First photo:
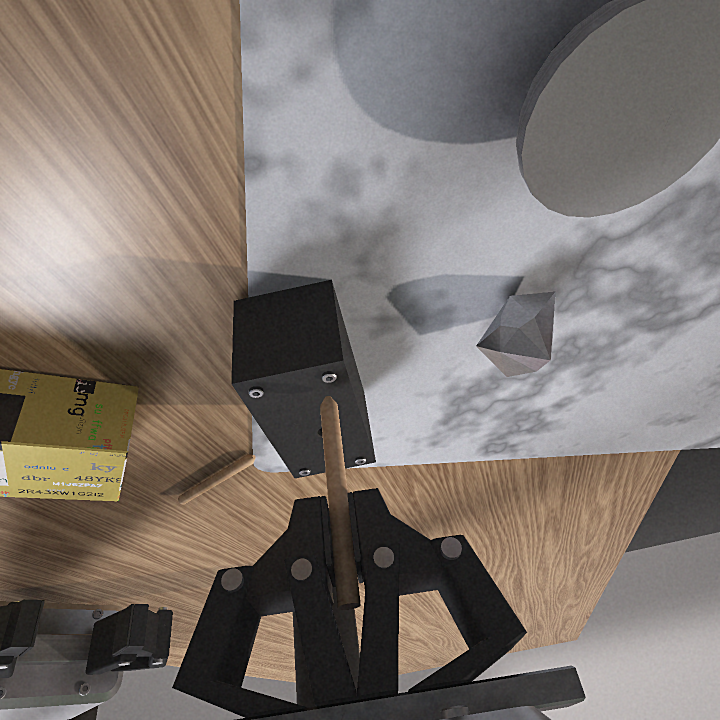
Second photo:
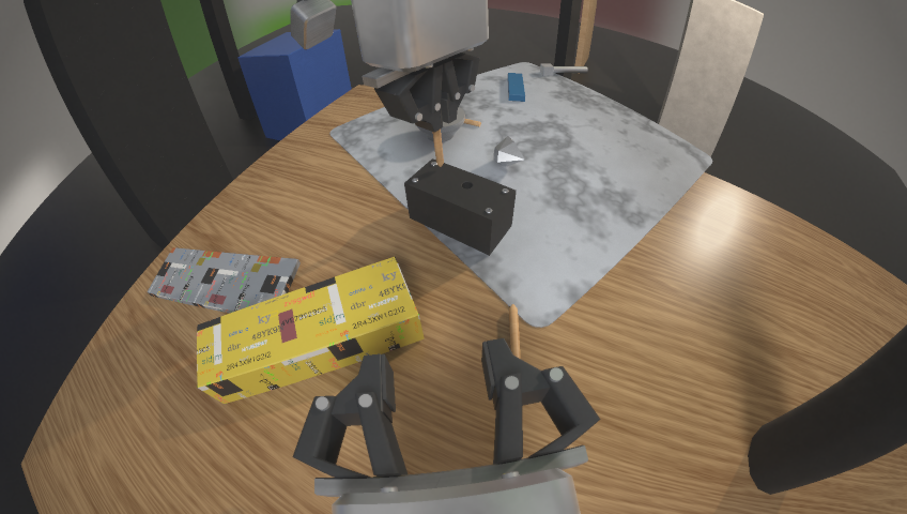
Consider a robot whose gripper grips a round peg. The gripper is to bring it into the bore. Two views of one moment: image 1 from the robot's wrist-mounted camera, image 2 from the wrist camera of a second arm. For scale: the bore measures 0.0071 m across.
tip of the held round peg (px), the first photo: (328, 397)
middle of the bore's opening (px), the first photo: (327, 432)
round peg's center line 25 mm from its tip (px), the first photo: (335, 471)
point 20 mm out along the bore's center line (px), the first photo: (333, 486)
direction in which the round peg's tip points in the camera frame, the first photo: [-0.13, -0.76, 0.64]
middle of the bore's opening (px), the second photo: (467, 185)
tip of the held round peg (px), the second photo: (440, 166)
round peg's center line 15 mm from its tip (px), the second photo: (438, 148)
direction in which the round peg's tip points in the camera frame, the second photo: [0.07, 0.64, 0.76]
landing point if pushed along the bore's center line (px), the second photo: (440, 169)
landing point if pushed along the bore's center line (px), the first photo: (327, 390)
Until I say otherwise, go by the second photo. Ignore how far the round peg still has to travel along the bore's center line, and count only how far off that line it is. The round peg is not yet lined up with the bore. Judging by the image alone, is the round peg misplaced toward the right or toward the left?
Toward the left
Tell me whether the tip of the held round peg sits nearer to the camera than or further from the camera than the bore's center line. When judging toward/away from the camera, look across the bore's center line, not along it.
further
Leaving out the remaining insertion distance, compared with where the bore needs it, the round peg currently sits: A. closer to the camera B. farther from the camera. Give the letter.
B
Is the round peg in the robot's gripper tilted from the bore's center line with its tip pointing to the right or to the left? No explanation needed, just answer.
right
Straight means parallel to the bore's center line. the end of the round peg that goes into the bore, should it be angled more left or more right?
left
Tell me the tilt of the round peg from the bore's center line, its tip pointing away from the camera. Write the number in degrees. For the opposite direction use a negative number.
-1
